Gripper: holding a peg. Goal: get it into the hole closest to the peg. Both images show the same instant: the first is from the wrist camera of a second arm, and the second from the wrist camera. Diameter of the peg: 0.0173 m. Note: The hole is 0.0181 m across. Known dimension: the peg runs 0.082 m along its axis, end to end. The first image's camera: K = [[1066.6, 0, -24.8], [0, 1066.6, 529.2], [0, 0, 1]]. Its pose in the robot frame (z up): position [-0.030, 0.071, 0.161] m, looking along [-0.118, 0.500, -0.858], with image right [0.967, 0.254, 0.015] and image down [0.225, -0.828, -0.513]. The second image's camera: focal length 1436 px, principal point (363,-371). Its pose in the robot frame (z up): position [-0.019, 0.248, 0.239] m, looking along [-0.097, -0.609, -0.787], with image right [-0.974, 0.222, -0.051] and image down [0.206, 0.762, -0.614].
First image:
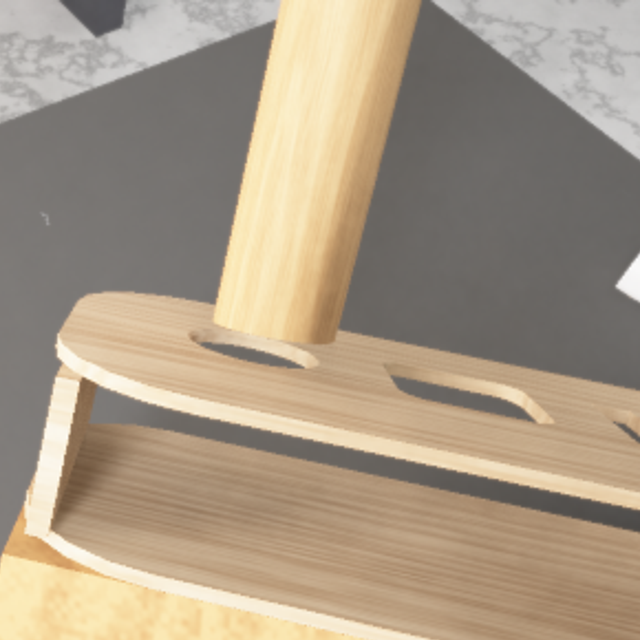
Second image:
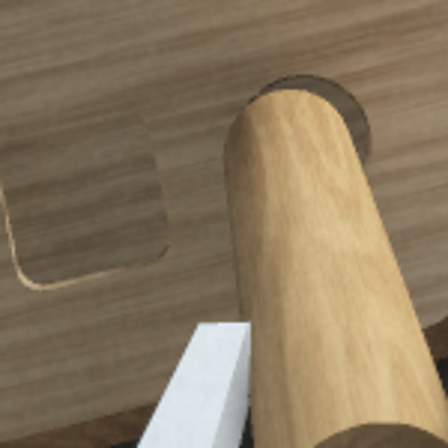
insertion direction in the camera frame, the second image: [-0.09, 0.05, 0.99]
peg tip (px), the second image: (287,154)
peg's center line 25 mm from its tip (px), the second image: (305,230)
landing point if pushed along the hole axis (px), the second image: (286,146)
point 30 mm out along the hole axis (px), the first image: (312,132)

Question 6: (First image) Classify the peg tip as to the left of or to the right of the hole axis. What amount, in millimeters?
2.1 mm right

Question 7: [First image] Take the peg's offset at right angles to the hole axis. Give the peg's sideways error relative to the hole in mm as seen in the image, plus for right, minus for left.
+2.1 mm
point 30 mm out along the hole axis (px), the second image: (314,224)
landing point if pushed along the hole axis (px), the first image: (267,351)
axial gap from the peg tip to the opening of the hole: 3.2 mm
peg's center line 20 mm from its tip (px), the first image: (306,186)

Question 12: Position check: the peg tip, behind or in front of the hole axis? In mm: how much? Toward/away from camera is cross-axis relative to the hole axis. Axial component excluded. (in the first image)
0.2 mm in front
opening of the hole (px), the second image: (302,146)
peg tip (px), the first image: (273,330)

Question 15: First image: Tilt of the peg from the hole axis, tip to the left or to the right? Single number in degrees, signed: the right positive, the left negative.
2

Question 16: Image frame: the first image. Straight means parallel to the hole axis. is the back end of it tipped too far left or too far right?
left

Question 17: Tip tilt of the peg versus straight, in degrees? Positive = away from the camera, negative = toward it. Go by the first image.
-3°

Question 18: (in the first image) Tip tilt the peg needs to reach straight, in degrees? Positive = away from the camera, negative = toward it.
+3°
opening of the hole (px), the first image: (252,348)

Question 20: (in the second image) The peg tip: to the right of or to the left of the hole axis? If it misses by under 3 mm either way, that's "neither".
neither

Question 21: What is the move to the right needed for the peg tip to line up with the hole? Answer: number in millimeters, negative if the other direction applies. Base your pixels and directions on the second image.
2.1
